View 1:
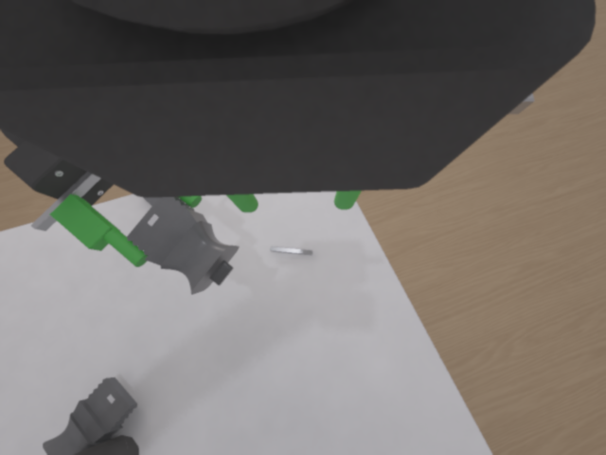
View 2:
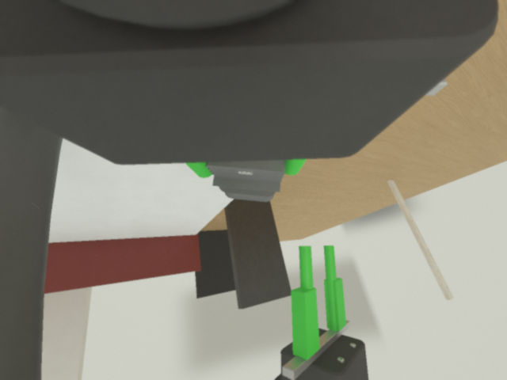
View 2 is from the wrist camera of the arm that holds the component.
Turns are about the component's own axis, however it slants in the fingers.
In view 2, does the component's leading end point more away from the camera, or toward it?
Away
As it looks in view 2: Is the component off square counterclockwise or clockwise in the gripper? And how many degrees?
Clockwise, 7.1°
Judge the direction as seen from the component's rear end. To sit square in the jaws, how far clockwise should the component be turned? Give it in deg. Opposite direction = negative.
-7.1
